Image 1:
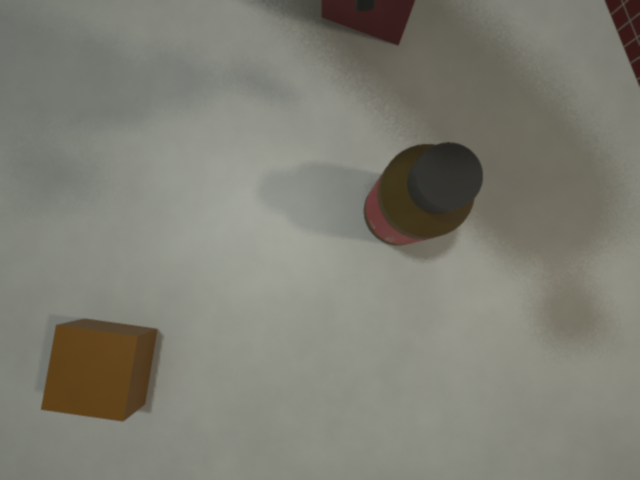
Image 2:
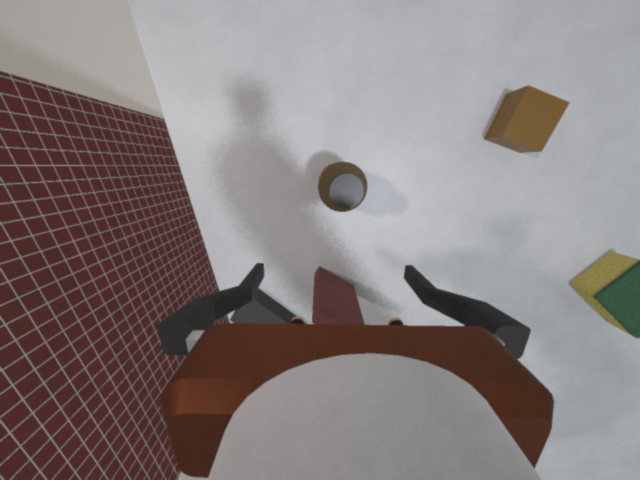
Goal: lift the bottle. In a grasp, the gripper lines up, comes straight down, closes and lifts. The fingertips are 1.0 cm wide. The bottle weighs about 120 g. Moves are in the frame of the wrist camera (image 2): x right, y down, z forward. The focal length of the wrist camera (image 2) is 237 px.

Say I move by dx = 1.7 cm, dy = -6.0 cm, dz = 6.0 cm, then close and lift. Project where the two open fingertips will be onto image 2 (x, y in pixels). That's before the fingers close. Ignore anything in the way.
[299, 193] and [399, 195]

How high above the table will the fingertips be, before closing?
9.5 cm

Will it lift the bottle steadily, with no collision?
Yes

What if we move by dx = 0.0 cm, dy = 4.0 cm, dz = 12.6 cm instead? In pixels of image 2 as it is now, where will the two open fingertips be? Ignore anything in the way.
[289, 290] and [365, 291]

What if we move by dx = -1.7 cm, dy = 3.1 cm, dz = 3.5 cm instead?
[252, 304] and [366, 306]

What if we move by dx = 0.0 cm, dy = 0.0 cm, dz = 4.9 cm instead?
[278, 262] and [383, 264]

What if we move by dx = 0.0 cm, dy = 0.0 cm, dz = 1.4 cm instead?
[269, 267] and [397, 269]
